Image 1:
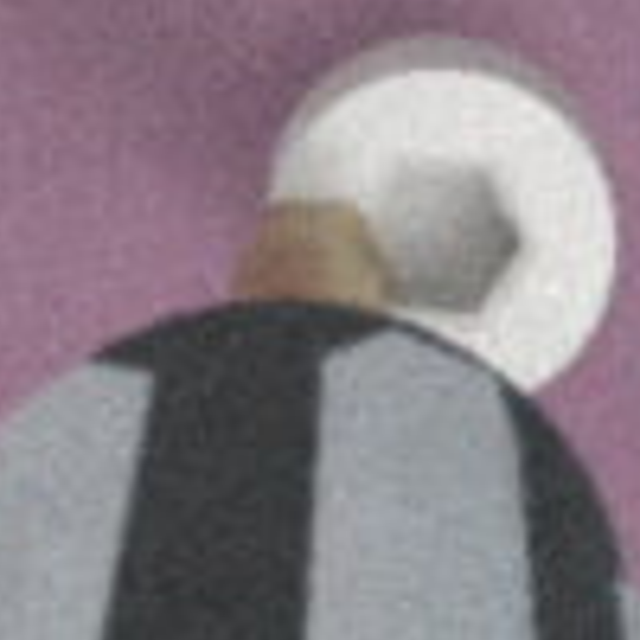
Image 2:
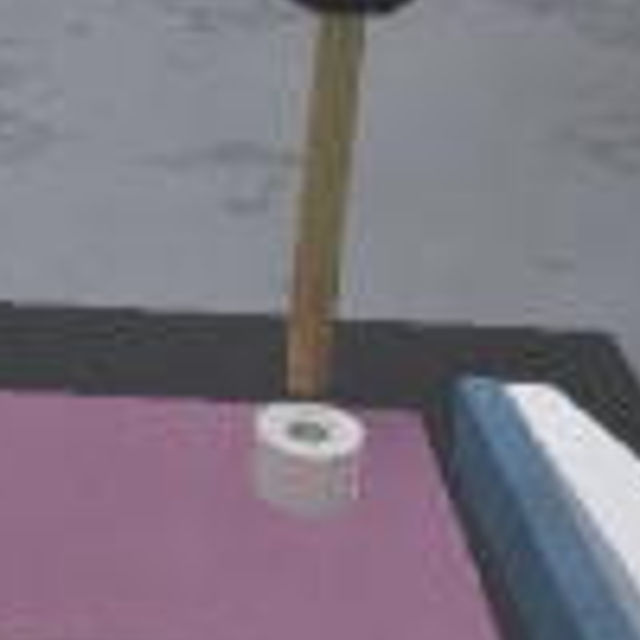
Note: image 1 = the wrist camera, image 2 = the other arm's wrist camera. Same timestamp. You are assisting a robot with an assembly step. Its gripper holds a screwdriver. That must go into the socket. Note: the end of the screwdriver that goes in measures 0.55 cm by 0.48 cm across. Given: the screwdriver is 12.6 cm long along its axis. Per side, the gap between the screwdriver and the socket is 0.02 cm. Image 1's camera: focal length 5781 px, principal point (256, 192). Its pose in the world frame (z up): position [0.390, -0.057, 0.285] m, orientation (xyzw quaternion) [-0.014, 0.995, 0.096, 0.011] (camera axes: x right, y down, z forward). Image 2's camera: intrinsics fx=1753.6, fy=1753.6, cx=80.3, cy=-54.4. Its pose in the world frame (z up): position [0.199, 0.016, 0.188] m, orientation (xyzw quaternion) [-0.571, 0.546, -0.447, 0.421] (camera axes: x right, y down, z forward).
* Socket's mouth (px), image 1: (439, 243)
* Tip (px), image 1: (313, 263)
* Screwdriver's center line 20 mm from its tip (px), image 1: (303, 385)
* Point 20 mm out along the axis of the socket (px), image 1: (442, 366)
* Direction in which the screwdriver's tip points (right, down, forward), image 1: [0.02, -0.18, 0.98]
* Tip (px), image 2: (305, 384)
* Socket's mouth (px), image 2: (309, 428)
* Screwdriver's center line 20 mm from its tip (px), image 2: (320, 232)
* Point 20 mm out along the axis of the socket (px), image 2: (323, 273)
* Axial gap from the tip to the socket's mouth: 3.3 mm
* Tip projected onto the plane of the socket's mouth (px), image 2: (303, 409)
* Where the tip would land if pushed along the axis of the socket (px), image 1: (314, 245)
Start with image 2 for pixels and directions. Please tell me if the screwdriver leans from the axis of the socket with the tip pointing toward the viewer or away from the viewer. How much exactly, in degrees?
0 degrees
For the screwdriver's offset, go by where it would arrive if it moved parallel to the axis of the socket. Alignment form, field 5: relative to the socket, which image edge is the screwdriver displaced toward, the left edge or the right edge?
Left edge
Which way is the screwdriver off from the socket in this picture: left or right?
left
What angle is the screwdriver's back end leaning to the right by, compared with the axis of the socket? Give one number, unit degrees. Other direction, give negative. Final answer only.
0
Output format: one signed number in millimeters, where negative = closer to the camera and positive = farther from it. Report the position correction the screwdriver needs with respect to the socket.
-4.4
